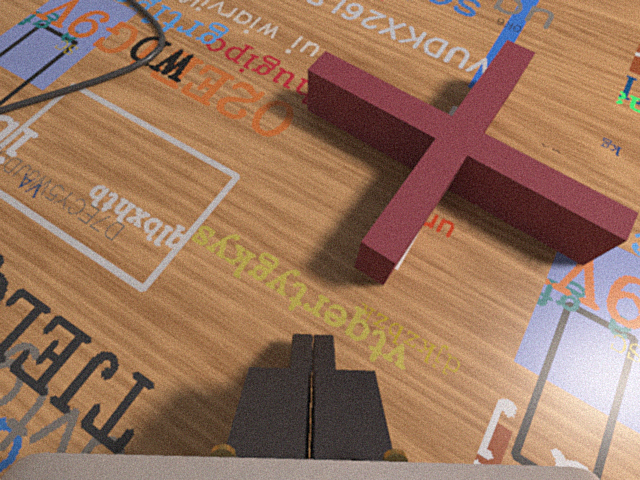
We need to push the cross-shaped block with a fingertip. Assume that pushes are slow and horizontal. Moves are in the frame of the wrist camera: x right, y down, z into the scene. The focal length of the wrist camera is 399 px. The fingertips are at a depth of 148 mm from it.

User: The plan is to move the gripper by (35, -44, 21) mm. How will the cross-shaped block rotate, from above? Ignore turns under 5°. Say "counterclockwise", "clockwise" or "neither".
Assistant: neither
